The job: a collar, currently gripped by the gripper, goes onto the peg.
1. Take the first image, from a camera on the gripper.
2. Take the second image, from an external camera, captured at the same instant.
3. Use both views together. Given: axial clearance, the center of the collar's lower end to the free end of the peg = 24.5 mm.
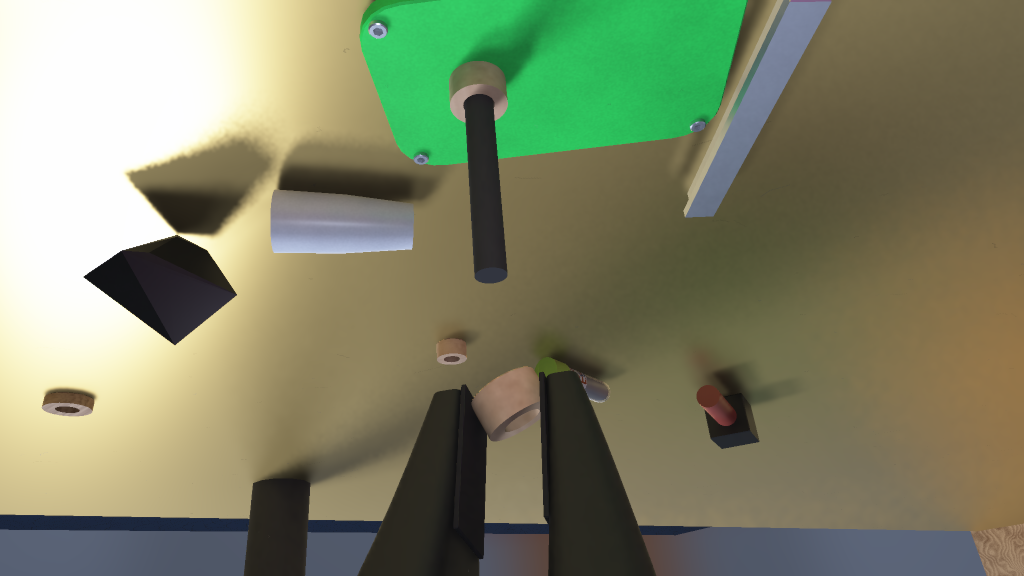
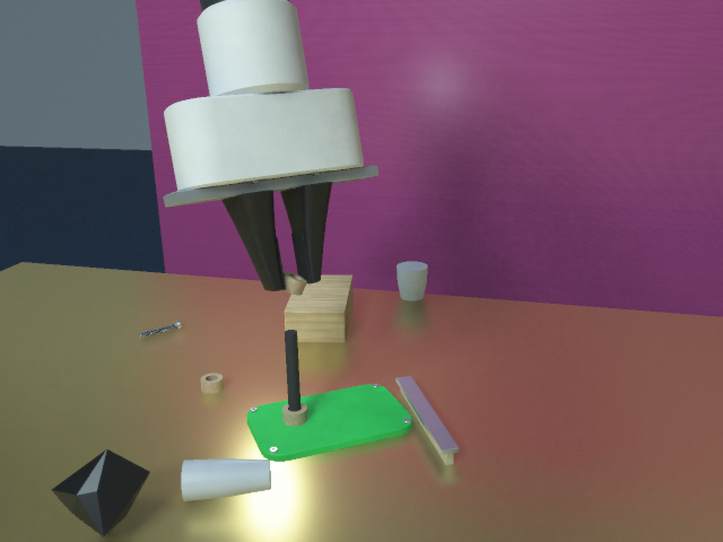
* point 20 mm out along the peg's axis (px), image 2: (288, 297)
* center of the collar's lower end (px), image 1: (502, 387)
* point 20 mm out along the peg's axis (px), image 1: (497, 365)
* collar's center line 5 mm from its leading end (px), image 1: (515, 408)
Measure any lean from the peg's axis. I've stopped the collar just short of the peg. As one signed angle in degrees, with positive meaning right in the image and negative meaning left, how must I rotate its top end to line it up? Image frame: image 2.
-25°
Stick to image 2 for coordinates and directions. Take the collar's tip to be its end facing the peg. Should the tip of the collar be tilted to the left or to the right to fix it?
The tip should be tilted to the right.
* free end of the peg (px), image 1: (491, 275)
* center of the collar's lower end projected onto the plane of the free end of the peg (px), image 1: (494, 275)
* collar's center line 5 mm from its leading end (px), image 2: (293, 281)
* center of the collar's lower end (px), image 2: (289, 289)
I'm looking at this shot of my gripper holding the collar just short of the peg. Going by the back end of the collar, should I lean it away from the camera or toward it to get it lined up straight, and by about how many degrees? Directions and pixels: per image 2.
Toward the camera, 5°
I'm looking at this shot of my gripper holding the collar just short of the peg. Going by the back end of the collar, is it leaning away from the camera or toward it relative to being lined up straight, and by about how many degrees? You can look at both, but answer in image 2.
Away from the camera, 5°
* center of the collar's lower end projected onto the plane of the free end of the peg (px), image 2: (291, 332)
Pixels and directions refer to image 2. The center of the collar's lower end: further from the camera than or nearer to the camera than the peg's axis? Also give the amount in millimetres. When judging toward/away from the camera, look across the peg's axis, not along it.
nearer, 0.1 mm
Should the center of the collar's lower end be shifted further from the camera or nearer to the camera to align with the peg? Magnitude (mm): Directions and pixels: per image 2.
further, 0.1 mm
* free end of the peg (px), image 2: (290, 332)
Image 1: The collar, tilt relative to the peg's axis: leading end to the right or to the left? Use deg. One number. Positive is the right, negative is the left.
-26
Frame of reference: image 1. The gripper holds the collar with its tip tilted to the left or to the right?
The tip is tilted to the left.
